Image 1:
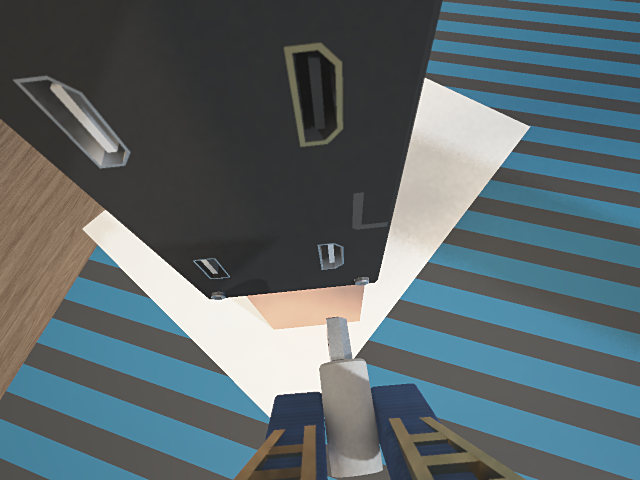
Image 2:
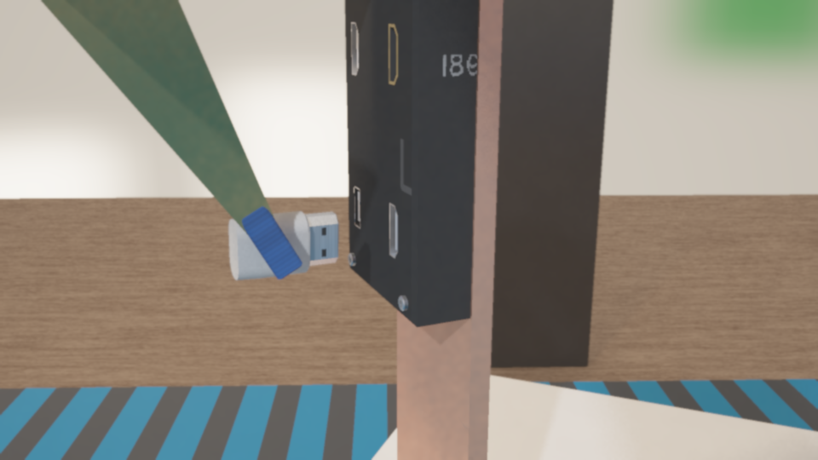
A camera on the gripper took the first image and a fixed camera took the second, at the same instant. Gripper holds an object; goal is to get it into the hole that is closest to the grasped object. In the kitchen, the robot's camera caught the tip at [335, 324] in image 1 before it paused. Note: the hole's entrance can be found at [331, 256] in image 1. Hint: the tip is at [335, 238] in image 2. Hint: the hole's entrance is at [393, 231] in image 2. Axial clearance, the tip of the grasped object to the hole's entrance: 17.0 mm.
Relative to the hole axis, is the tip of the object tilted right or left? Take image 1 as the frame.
Left

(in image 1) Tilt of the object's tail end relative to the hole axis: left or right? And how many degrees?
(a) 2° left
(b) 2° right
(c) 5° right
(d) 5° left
b

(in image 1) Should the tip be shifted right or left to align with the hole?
Right

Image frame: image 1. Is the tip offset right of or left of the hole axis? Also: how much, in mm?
Left, 0.7 mm

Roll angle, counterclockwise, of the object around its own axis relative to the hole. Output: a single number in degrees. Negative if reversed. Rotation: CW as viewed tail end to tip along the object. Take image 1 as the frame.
-3
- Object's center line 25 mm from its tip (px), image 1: [353, 450]
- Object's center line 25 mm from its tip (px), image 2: [246, 248]
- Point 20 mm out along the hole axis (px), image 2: [326, 239]
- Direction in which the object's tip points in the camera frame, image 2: [0.90, -0.10, 0.42]
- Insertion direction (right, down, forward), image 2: [0.92, -0.11, 0.38]
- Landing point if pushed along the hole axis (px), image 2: [392, 231]
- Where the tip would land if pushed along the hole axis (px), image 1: [328, 257]
